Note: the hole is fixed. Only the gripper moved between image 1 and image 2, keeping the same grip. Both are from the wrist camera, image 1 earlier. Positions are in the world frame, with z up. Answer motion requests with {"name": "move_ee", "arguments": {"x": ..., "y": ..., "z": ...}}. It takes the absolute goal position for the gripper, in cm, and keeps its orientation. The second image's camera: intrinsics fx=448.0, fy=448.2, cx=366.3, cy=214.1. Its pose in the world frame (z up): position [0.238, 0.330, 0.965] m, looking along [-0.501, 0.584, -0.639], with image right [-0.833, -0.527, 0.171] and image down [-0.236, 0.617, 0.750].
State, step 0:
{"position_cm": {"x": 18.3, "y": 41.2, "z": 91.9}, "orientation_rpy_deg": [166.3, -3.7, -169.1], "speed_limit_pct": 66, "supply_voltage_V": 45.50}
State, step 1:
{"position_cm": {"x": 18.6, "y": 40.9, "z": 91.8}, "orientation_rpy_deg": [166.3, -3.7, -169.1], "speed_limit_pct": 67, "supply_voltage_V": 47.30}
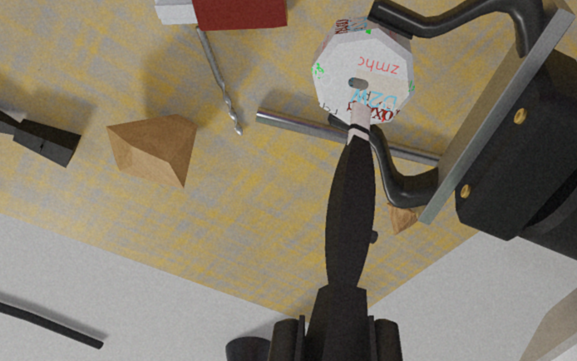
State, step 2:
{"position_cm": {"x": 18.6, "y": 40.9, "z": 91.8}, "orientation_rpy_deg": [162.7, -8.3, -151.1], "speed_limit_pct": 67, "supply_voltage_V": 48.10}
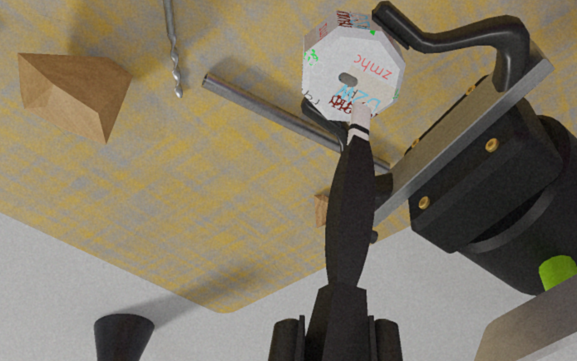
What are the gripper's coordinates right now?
{"x": 18.6, "y": 40.9, "z": 91.8}

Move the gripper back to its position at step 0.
{"name": "move_ee", "arguments": {"x": 18.3, "y": 41.2, "z": 91.9}}

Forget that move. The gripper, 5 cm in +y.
{"name": "move_ee", "arguments": {"x": 18.6, "y": 45.9, "z": 91.8}}

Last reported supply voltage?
48.10 V
